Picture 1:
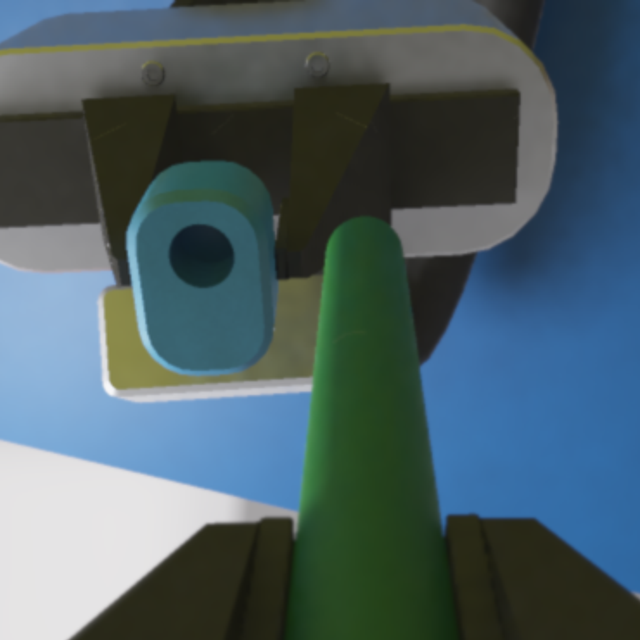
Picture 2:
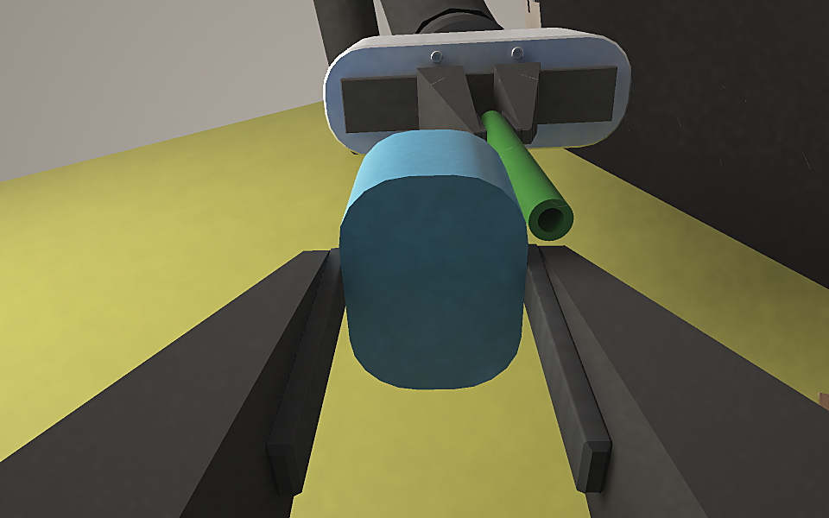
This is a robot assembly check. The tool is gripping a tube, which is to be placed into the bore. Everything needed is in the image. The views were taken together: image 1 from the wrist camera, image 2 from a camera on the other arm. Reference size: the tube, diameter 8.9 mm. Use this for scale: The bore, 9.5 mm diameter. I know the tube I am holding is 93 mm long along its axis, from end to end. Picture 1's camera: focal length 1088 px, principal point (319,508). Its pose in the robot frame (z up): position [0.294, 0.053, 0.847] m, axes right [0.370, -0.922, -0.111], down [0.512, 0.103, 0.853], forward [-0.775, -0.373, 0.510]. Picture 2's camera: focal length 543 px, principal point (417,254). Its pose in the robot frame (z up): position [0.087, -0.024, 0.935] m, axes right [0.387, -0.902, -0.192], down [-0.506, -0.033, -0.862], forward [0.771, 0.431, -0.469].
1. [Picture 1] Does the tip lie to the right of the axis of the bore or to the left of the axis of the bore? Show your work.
Tip at (364,255), bore at (201,256)
Gap along the axis ≈ 28.5 mm
Pushed straight in, it lands at (359,191)
Its miss has a component of 146.8 px to the right
Scale that way ≈ 7.11 px/mm
Offset = 146.8 / 7.11 = 20.6 mm
=> right
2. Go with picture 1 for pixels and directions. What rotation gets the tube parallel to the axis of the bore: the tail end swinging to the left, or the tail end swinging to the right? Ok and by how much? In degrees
right, 2°
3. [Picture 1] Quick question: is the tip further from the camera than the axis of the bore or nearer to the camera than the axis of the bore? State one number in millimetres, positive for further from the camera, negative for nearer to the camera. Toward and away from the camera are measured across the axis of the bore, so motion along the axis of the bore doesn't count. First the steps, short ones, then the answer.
Tip at (364,255), bore at (201,256)
Gap along the axis ≈ 28.5 mm
Pushed straight in, it lands at (359,191)
Its miss has a component of 89.0 px nearer to the camera
Scale that way ≈ 7.0 px/mm
Offset = 89.0 / 7.0 = 12.7 mm
=> -12.7
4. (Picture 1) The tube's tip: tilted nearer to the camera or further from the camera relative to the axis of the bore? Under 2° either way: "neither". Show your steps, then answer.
Tip at (364,255)
50 mm back along its center line: (367,422)
If it were straight, that would be at (382,457)
The difference has a component of 31.9 px nearer to the camera
At about 11.78 px/mm, that's 31.9 / 11.78 = 2.7 mm
Its tail end leans asin(2.7 / 50) = 3° that way, so its tip points further from the camera
=> further
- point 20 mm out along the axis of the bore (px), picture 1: (185,305)
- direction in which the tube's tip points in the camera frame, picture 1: [0.03, -0.46, 0.89]
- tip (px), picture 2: (551,220)
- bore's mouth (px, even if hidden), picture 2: (437,256)
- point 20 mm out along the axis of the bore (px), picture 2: (435,202)
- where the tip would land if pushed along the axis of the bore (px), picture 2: (588,300)
